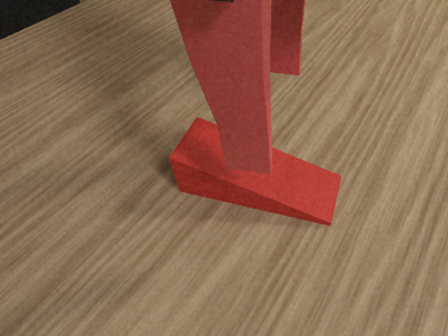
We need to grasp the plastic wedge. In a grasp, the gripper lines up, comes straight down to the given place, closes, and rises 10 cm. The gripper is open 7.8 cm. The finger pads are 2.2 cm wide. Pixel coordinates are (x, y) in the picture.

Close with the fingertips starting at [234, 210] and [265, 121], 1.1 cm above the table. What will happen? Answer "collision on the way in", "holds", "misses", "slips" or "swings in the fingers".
holds
